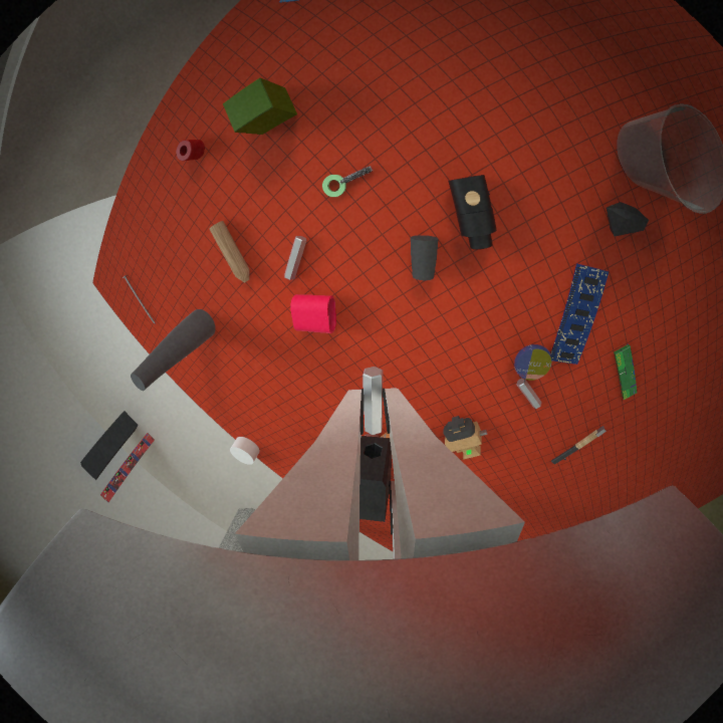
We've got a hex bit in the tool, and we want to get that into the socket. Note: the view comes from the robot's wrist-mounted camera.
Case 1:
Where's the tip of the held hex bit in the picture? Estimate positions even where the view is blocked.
(373, 429)
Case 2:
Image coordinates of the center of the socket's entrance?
(373, 450)
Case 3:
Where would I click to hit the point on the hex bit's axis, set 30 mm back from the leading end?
(373, 384)
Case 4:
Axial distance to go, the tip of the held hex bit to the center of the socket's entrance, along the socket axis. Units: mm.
11.7 mm
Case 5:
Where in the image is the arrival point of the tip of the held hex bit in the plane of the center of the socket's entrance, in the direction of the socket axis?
(374, 442)
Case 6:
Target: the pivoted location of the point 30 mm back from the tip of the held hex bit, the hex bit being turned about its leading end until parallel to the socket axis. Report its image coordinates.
(372, 386)
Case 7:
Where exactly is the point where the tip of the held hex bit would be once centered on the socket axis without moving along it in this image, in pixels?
(372, 437)
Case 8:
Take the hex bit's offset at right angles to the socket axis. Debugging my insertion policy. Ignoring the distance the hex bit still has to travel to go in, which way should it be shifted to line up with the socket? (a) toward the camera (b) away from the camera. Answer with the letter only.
a
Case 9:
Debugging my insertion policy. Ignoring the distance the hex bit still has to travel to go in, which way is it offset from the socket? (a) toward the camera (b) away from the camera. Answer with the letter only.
b
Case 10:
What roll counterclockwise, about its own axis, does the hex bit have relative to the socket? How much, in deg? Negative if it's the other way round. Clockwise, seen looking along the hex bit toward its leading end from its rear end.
0
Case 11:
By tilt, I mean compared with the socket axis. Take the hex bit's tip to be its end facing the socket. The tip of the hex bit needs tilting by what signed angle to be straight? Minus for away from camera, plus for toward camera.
-3°
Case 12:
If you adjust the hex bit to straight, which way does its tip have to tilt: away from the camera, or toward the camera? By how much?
Away from the camera, 3 degrees
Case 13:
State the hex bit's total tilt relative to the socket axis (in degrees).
3°
